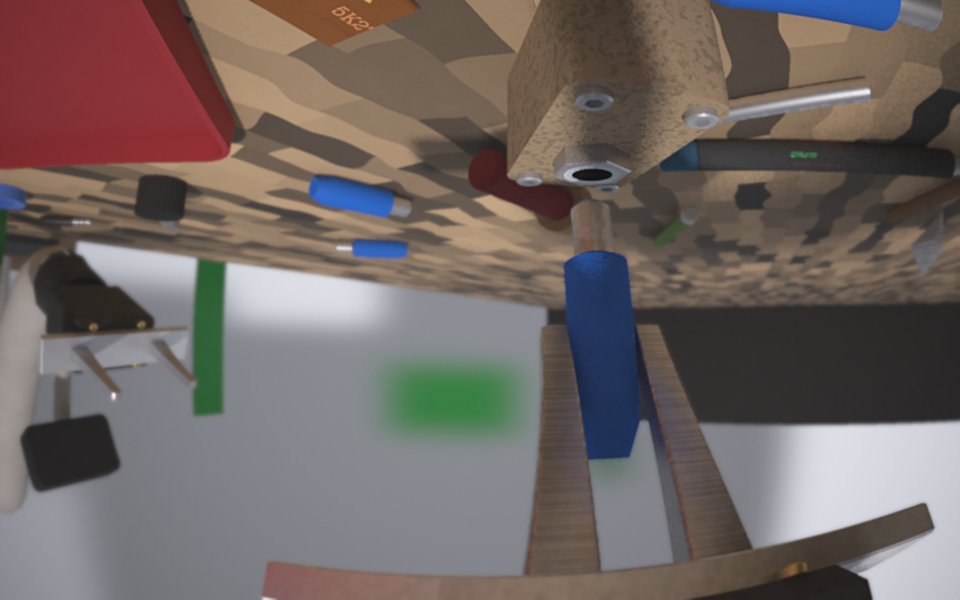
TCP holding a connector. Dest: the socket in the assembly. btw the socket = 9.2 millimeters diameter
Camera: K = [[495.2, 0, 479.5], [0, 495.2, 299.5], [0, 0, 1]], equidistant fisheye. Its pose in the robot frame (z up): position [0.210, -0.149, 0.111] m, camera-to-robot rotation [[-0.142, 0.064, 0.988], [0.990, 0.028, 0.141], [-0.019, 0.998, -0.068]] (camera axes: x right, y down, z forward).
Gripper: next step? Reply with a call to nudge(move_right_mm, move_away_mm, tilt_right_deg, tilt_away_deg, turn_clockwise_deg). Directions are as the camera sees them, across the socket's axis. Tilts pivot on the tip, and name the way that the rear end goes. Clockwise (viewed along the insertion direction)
nudge(0.7, -0.2, -4, 14, 0)

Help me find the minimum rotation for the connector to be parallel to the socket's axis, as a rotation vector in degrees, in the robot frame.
[-1, 14, 0]

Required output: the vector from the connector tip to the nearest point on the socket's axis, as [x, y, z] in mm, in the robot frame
[-0.4, 0.6, 0.0]

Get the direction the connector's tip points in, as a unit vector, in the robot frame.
[0.25, 0.02, -0.97]

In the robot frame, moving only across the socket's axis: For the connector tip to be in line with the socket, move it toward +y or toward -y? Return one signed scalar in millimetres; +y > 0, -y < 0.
0.6
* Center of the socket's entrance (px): (592, 174)
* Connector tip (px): (589, 205)
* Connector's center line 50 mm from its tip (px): (606, 439)
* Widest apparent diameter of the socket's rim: 41 px
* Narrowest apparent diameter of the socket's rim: 13 px
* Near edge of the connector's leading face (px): (589, 199)
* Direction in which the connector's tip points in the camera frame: [0.00, -0.95, 0.31]
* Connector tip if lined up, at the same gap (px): (593, 205)
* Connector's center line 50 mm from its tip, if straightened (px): (587, 435)
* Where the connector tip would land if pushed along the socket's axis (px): (588, 175)
